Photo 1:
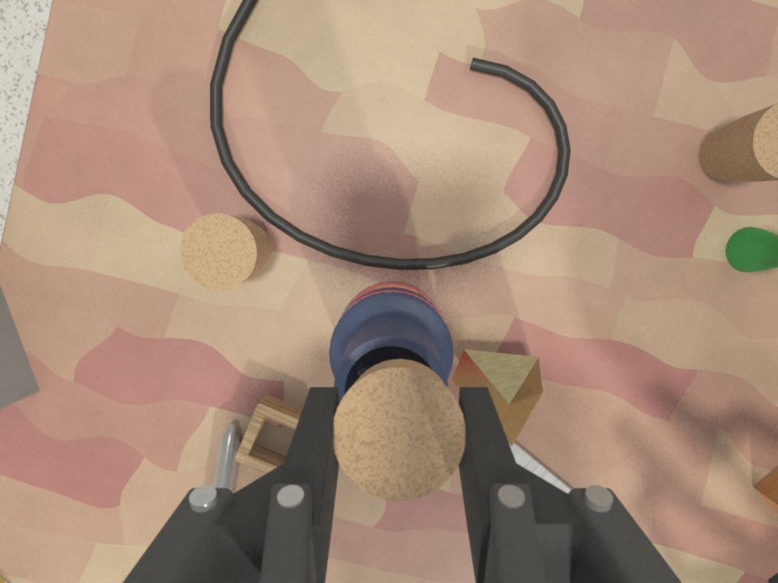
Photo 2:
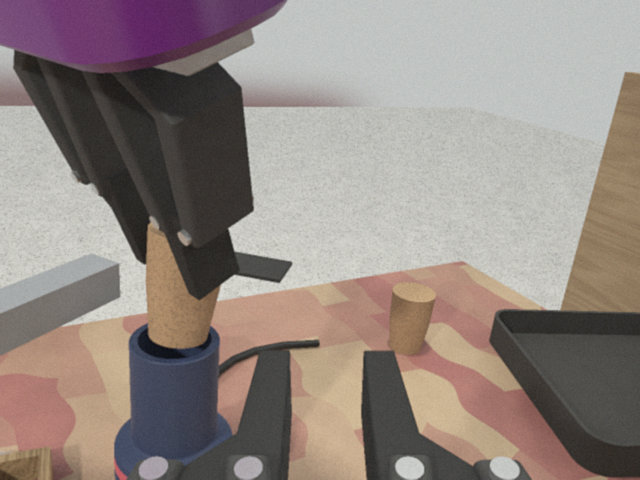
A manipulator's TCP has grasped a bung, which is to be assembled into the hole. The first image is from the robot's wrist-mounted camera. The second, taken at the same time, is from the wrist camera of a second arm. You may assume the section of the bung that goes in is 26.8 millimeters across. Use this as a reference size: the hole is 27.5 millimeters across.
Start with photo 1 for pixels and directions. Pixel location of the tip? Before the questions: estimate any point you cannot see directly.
(400, 396)

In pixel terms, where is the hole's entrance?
(391, 392)

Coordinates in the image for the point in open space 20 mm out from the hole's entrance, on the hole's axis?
(390, 415)

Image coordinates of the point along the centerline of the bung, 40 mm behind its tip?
(398, 432)

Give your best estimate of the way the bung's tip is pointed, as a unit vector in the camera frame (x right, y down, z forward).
[0.02, 0.01, 1.00]

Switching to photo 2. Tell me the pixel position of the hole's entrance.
(175, 338)

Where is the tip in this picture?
(178, 334)

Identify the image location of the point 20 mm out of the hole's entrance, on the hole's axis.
(175, 291)

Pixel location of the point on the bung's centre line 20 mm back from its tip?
(183, 285)

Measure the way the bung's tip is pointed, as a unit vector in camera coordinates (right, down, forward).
[-0.16, 0.95, 0.27]

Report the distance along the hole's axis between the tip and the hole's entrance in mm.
3.2 mm

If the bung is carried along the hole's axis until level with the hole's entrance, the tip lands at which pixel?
(178, 342)

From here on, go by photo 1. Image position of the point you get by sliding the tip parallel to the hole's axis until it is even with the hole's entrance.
(400, 393)

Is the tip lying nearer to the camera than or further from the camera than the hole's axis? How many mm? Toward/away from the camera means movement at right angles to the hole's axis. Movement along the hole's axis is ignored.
Further, 0.5 mm

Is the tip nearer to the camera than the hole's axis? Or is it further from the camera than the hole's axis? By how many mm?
Further, 0.5 mm

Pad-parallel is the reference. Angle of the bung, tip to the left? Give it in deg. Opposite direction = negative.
-1

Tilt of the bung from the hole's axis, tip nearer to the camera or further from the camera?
Further

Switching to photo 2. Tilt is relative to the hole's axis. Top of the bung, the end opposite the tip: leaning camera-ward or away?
Away
